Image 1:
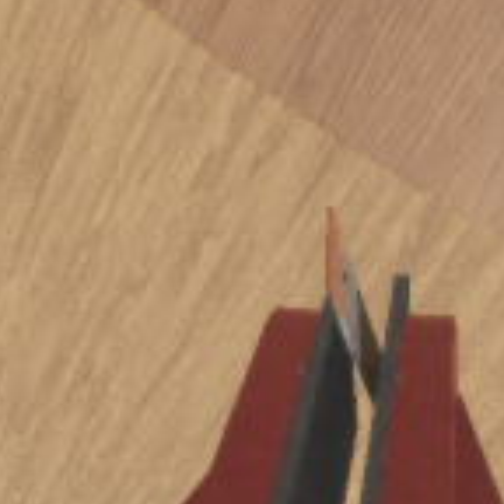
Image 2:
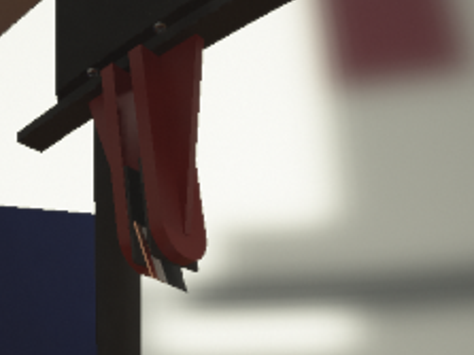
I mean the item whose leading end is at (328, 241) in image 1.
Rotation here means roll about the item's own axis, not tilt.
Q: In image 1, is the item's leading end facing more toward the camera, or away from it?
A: Toward
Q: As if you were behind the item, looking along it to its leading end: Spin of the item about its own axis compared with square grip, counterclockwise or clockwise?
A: Clockwise
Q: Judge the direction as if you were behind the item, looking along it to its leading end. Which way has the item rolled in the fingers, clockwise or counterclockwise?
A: Clockwise
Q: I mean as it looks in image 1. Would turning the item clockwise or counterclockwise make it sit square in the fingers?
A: Clockwise
